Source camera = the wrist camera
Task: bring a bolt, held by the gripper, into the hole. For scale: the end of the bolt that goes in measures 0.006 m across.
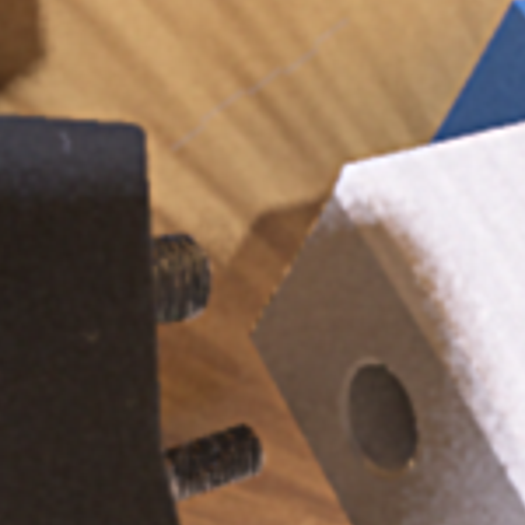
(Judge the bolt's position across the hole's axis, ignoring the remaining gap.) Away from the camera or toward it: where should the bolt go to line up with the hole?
Toward it
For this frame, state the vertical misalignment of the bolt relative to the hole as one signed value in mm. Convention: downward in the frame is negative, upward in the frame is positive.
+12.7 mm
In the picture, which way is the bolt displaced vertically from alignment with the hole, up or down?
Up
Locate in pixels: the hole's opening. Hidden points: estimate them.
(376,419)
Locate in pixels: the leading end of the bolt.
(187,276)
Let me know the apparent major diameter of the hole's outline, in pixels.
112
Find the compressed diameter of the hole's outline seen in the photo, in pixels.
66
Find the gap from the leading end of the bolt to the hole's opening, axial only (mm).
8.1
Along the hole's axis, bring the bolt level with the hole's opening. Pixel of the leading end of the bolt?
(284,251)
